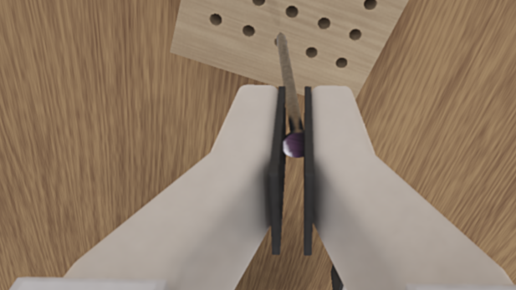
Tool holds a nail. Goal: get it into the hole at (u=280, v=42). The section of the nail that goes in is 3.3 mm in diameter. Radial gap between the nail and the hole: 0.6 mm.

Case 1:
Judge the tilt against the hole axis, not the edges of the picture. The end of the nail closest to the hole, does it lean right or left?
It leans left.
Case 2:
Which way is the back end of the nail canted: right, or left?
It's canted right.
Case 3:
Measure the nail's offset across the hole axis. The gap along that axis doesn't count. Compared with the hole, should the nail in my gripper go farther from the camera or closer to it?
It should go farther from the camera.
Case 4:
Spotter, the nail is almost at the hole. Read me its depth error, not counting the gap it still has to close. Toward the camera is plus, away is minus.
+4.5 mm
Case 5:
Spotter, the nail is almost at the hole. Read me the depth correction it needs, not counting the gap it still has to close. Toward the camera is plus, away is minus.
-4.5 mm
